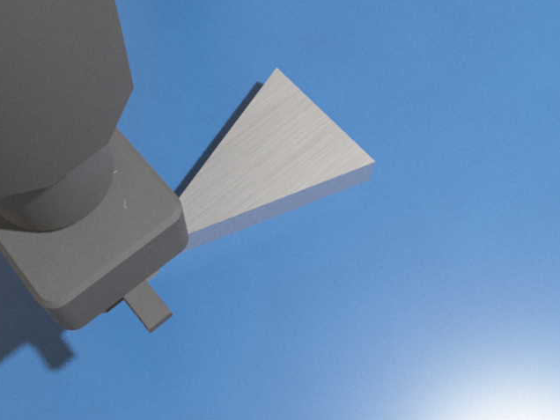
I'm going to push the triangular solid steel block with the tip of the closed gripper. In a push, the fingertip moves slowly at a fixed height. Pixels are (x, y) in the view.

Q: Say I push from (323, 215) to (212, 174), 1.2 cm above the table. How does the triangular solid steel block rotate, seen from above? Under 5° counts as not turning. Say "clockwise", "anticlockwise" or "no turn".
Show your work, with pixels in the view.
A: In the view, it goes mostly left.
The center of mass is at (265, 166).
The push's line passes below the center of mass.
Pushing left, below the center of mass, turns it clockwise.
Answer: clockwise
